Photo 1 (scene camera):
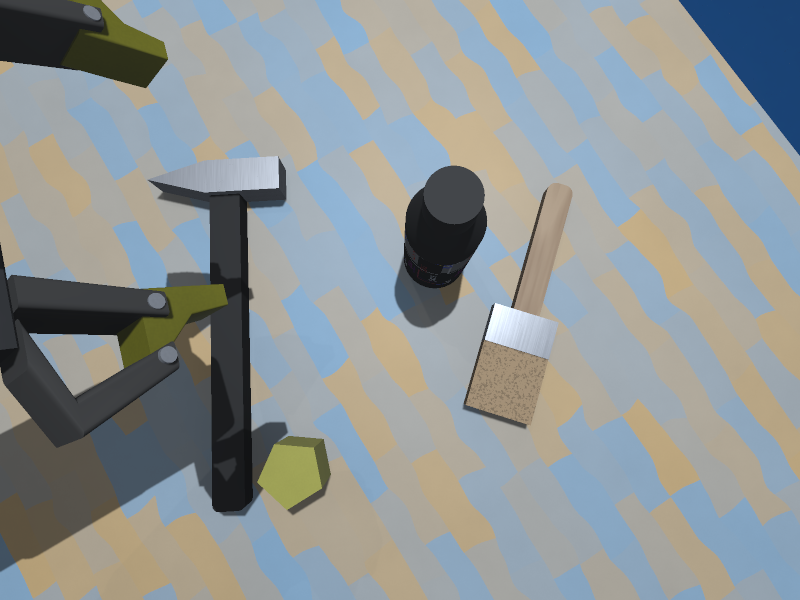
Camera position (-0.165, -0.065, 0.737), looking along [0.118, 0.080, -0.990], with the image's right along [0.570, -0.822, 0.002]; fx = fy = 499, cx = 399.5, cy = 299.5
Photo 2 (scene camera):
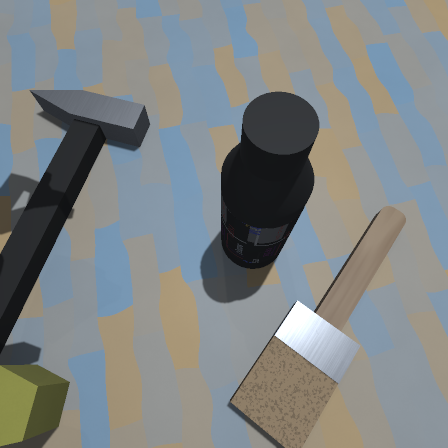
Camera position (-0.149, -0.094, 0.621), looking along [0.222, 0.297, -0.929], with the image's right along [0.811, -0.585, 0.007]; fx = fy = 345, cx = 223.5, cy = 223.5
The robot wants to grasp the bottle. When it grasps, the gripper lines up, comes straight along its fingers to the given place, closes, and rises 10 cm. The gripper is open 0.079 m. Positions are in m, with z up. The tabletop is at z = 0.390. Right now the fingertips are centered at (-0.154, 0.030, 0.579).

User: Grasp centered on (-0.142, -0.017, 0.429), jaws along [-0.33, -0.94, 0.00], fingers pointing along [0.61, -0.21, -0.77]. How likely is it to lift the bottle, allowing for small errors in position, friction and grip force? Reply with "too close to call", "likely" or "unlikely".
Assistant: unlikely
